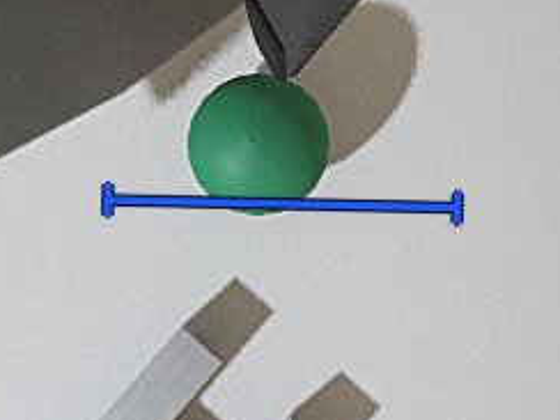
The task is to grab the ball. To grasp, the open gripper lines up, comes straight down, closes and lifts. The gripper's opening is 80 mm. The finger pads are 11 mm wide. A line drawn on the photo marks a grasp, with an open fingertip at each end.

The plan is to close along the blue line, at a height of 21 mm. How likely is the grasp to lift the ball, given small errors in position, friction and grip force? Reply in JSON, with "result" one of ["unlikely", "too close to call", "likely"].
{"result": "unlikely"}
